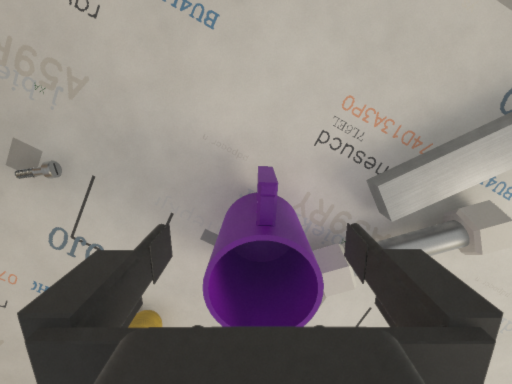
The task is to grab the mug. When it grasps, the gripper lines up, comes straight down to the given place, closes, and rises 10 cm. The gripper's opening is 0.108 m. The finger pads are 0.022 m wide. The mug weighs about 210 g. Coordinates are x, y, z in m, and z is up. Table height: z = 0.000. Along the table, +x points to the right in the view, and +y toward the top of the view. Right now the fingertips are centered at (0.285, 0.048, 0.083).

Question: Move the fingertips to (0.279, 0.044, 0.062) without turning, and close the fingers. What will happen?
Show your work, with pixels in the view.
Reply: Open fingertips: (174, 232) and (327, 231)
Their height above the table: 0.062 m
Way in: clear.
The fingers overlap it by 0.032 m from their tips.
Width at the pads: 0.066 m
Once gripped, the pads press on it about 20° from head-on.
Weight: about 210 g
Center of mass: (262, 242), 0.020 m horizontally from the middle of where it's gripped
The pads can hold that.
Answer: It's held firmly, and lifts cleanly.

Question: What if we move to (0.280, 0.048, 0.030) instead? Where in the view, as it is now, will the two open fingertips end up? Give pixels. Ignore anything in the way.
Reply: (187, 211) and (317, 211)

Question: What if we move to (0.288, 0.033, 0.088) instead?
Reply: (175, 264) and (350, 264)

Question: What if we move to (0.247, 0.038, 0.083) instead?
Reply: (112, 254) and (283, 253)

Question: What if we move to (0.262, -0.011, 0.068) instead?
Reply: (154, 303) and (300, 303)

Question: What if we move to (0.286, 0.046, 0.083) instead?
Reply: (173, 242) and (346, 241)

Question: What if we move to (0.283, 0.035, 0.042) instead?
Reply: (188, 231) and (324, 231)

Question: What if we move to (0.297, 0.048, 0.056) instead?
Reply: (200, 223) and (349, 222)

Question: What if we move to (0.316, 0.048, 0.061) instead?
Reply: (226, 226) and (379, 225)
